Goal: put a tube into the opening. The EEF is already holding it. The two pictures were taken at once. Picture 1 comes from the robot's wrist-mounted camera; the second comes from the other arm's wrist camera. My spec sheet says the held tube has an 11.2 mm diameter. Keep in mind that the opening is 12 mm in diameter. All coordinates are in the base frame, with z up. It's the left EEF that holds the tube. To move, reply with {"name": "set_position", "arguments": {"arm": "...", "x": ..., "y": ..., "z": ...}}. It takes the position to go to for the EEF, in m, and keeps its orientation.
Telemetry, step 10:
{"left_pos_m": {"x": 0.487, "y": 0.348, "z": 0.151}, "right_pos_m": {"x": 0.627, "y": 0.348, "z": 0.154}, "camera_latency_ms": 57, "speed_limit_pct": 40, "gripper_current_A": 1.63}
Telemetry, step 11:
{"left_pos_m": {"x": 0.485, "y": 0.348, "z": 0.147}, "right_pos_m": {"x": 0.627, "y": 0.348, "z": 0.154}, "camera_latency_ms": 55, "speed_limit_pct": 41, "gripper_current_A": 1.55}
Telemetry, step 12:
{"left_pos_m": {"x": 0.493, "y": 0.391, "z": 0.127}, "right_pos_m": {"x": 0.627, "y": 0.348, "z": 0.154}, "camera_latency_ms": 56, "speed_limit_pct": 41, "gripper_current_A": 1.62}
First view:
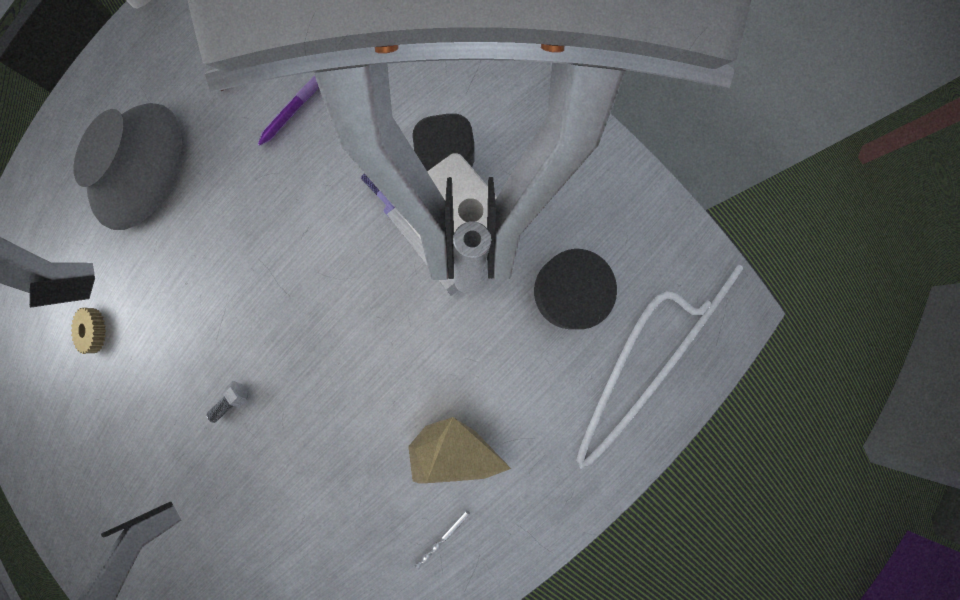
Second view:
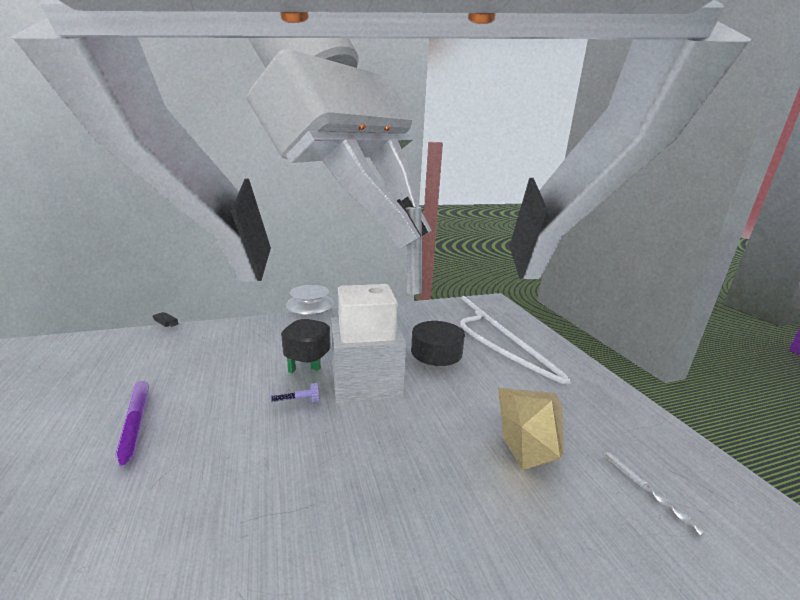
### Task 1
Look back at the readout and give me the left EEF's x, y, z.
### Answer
{"x": 0.493, "y": 0.391, "z": 0.127}
